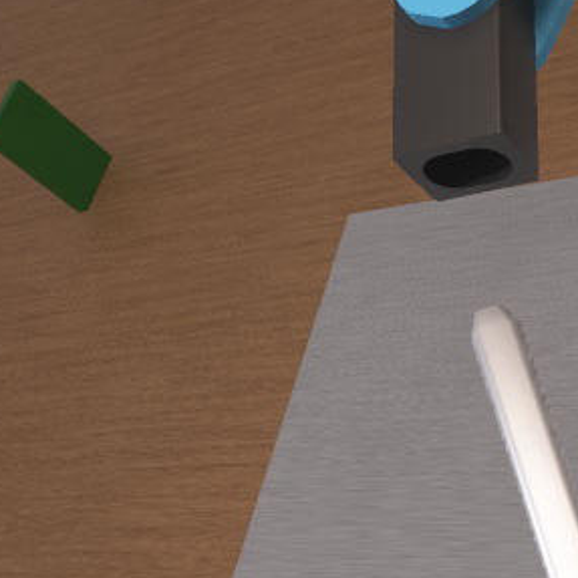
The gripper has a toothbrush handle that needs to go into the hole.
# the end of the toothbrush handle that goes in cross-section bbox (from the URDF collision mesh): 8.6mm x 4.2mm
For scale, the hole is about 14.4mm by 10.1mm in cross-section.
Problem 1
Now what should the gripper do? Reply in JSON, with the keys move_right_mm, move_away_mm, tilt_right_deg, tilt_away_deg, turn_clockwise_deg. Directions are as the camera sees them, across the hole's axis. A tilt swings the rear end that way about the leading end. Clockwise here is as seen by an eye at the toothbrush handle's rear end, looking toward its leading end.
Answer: {"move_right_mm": -3.1, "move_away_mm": -10.9, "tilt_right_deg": -15, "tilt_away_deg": 8, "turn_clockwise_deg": -18}
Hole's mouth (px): (467,169)
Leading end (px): (489,310)
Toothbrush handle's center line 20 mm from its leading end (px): (524,418)
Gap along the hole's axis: 19.1 mm
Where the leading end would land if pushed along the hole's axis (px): (487,204)
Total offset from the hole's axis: 11.3 mm
